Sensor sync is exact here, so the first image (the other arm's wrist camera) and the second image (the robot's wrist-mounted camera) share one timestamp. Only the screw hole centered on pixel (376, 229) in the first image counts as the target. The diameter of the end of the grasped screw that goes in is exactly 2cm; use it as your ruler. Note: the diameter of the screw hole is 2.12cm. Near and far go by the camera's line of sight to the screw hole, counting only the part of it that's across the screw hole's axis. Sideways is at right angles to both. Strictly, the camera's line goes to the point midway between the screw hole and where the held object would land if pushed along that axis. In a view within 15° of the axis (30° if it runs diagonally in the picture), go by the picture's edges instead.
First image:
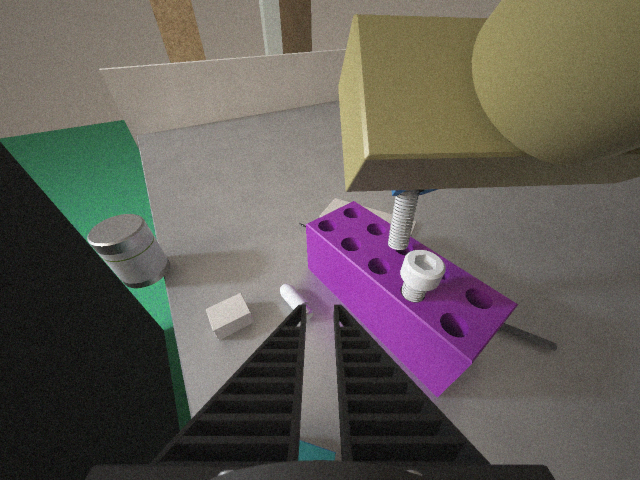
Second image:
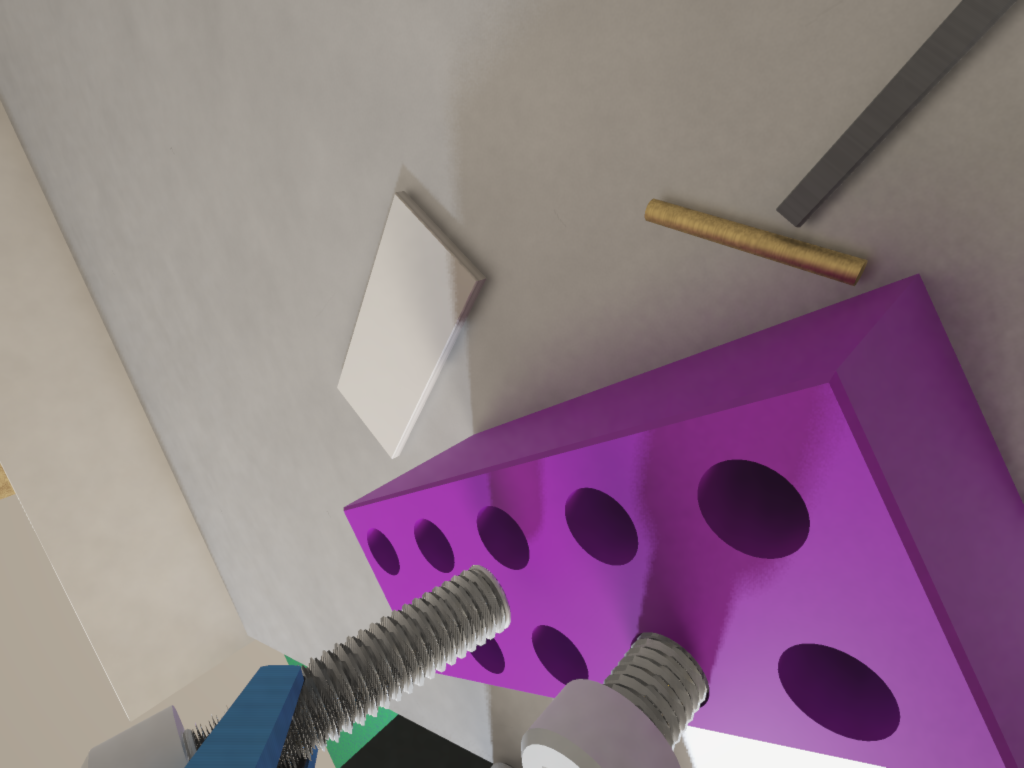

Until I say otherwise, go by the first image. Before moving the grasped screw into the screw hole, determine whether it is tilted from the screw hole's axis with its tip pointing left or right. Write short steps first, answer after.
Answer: Tip at (397,244)
50 mm back along its center line: (406,198)
If it were straight, that would be at (409,203)
The difference has a component of 4.0 px left
At about 1.19 px/mm, that's 4.0 / 1.19 = 3.4 mm
Its tail end leans asin(3.4 / 50) = 4° that way, so its tip points right
Answer: Right
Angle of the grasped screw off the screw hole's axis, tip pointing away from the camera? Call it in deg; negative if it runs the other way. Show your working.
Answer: If it were straight, the grasped screw would be seen about 48° from end-on
It's seen about 57° from end-on
Its tail end leans 57 - 48 = 9° away from the camera, so its tip points toward the camera
Answer: -9
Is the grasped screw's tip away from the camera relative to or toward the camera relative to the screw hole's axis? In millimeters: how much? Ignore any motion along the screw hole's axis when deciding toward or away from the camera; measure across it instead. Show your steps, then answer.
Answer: The first image: tip at (397,244), screw hole at (376,229)
The second image: tip at (491,595), screw hole at (433,545)
Let g be the gap along the axis, d the offset away from the first image's camera, and s the offset to the right in the first image
s ≈ 25.5 mm
In the first image it looks -11.7 mm out along the axis: 0.78 g + 0.63 d - 0.04 s = -11.7
In the second image it looks 20.8 mm across the axis (down is positive): -0.95 d - 0.31 s = 20.8
Solving: g = 10.7 mm, d = -30.2 mm
Answer: 30.2 mm toward
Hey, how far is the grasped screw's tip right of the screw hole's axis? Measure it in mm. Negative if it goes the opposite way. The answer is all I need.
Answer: 25.5
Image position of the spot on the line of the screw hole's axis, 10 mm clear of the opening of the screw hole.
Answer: (377,222)
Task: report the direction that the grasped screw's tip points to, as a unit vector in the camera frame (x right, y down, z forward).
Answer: [0.02, 0.84, 0.55]
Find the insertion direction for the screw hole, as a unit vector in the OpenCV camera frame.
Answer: [0.00, 0.73, 0.68]
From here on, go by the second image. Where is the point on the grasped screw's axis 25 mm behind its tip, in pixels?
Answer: (415,642)
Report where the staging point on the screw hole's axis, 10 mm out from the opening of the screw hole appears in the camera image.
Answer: (411,561)
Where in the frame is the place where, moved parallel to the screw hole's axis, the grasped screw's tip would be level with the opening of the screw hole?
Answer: (515,574)
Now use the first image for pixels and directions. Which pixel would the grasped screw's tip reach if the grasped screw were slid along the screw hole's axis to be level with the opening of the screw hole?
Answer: (395,252)
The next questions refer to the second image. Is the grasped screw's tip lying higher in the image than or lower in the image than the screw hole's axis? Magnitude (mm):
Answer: 22.9 mm lower
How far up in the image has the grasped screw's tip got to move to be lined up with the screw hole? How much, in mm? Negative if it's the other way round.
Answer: 22.9
